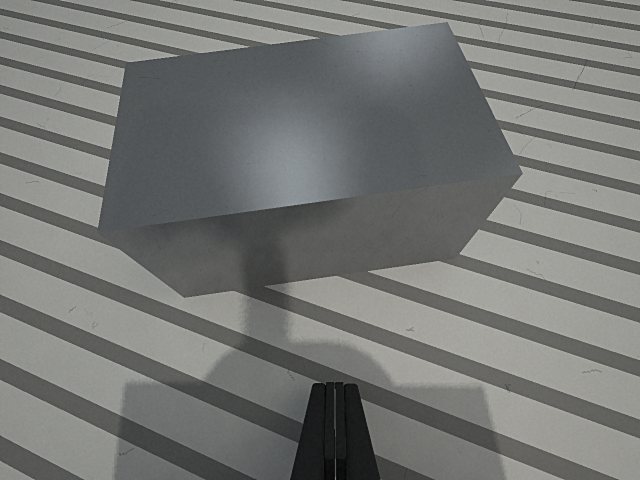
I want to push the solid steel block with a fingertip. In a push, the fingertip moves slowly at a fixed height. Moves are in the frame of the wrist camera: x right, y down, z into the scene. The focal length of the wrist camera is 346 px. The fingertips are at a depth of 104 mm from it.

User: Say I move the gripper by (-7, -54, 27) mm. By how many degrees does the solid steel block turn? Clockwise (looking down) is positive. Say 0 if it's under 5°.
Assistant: 0

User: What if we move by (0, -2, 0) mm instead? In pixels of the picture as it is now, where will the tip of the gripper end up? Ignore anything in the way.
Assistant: (334, 388)

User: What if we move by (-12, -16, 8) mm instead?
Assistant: (295, 333)

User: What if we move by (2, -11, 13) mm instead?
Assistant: (338, 345)

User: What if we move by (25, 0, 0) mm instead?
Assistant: (418, 395)
